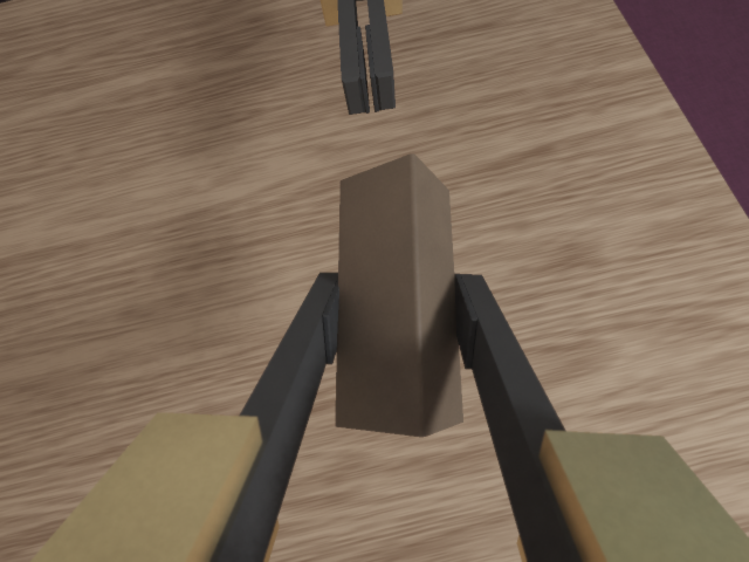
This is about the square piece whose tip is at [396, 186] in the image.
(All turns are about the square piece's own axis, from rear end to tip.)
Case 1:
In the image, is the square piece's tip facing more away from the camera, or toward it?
Away

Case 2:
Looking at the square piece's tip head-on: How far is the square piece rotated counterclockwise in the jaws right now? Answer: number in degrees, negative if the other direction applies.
-30

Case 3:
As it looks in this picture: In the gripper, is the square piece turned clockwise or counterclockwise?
Counterclockwise
